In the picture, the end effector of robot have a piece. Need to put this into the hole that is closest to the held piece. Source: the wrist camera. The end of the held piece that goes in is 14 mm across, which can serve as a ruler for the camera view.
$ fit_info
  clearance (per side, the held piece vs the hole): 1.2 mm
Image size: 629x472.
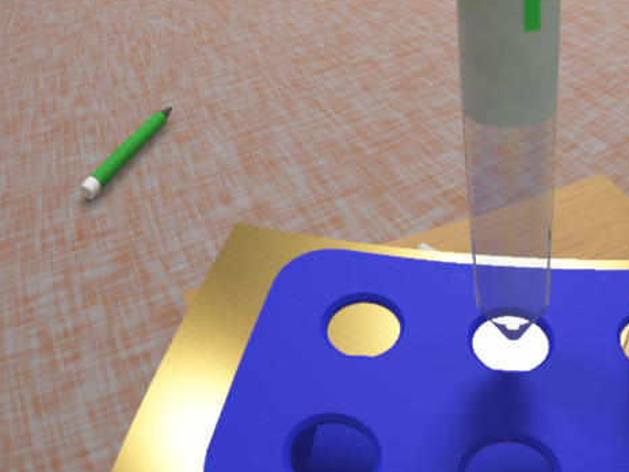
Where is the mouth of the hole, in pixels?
x=511, y=338
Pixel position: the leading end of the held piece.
x=513, y=334
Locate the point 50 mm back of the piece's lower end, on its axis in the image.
x=509, y=134
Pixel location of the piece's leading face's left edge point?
x=504, y=334
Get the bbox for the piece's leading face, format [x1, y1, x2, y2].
[504, 328, 521, 341]
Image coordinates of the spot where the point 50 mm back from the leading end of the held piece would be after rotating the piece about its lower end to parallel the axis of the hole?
x=534, y=139
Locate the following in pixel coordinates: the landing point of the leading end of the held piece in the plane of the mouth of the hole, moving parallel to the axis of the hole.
x=511, y=351
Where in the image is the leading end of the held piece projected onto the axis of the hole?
x=513, y=321
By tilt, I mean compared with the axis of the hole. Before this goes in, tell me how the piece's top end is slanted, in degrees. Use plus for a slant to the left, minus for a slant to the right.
+4°
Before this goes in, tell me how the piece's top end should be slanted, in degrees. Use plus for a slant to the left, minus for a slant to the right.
-4°
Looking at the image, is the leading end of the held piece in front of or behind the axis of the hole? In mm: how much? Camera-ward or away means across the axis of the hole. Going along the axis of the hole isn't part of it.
In front, 3.5 mm
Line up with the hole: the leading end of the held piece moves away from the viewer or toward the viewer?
Away
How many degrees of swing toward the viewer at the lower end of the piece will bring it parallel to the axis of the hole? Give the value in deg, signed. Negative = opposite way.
-1
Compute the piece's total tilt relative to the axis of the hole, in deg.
5°
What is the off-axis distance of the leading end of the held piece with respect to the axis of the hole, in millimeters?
3.5 mm
